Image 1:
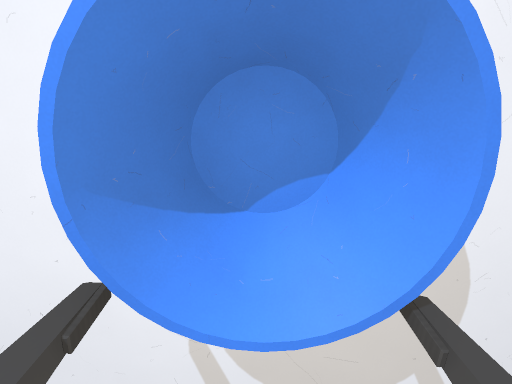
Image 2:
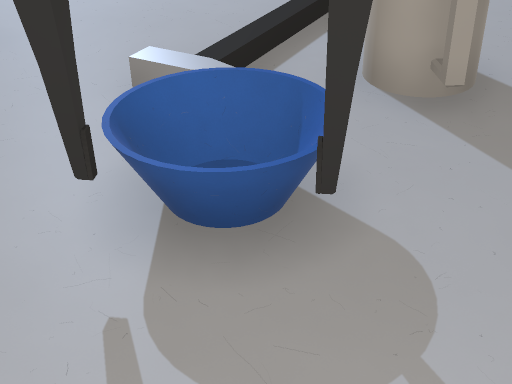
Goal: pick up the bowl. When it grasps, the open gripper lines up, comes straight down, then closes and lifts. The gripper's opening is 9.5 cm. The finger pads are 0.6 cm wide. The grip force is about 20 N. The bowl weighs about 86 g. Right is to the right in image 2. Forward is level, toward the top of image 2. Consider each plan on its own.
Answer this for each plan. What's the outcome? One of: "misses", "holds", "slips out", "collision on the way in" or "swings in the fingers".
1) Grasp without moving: slips out
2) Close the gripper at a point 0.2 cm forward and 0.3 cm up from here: slips out
